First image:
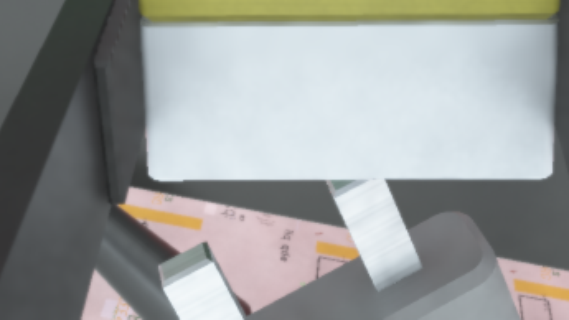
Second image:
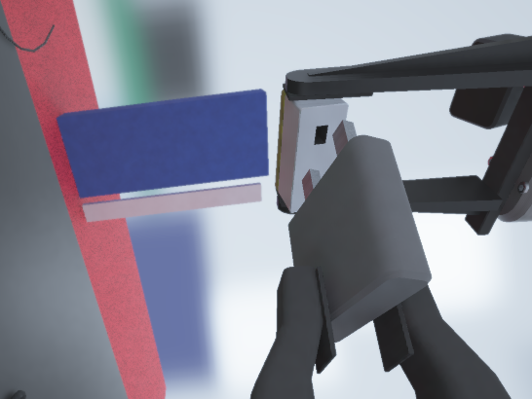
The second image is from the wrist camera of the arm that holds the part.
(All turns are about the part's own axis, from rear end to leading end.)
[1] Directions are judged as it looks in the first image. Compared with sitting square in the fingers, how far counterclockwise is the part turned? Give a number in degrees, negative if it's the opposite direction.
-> 16
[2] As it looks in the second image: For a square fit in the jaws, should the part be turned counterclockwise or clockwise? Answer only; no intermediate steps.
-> counterclockwise
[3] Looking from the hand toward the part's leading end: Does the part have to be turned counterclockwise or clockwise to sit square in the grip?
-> counterclockwise
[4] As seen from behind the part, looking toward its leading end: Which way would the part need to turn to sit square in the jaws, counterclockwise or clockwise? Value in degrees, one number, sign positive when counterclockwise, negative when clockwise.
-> 16
